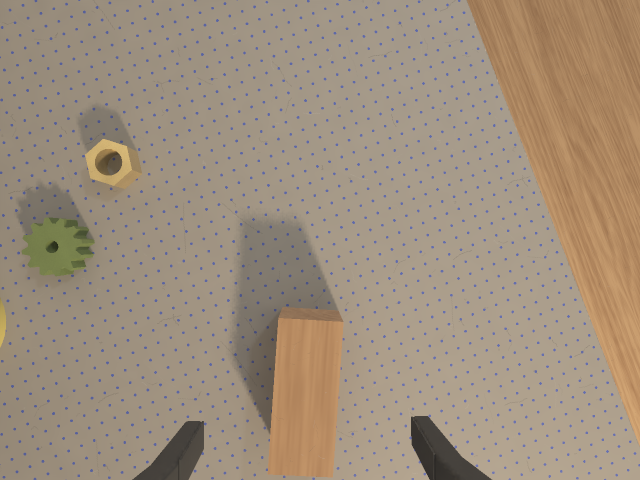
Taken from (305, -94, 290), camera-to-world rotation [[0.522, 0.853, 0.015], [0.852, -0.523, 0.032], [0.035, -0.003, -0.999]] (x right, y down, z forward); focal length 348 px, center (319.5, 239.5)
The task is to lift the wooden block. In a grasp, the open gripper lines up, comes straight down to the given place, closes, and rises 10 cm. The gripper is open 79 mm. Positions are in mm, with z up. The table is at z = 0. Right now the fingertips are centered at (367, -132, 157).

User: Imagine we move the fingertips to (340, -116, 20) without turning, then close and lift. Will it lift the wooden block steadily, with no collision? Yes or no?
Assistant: No

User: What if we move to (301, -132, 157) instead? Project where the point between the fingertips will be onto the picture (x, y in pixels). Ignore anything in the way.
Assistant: (217, 284)

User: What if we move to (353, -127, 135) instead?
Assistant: (299, 373)
